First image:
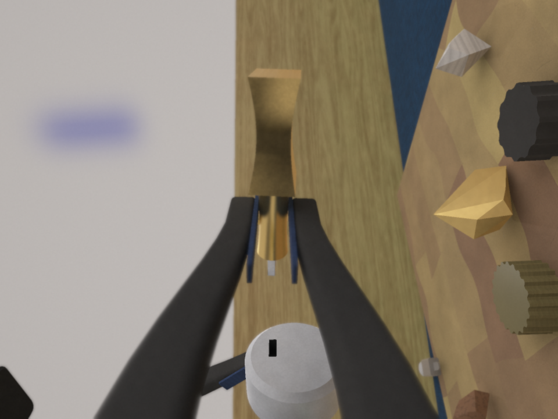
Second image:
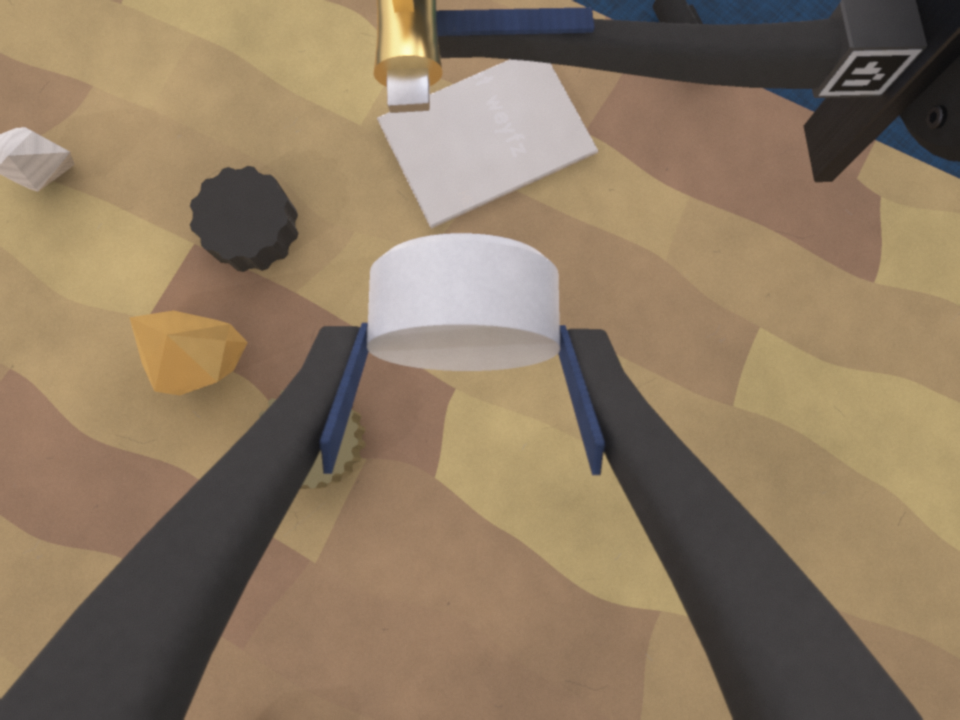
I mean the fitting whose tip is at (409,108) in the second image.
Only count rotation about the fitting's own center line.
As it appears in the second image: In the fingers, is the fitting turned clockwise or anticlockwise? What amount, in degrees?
Anticlockwise, 3°
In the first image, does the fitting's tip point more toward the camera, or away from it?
Away
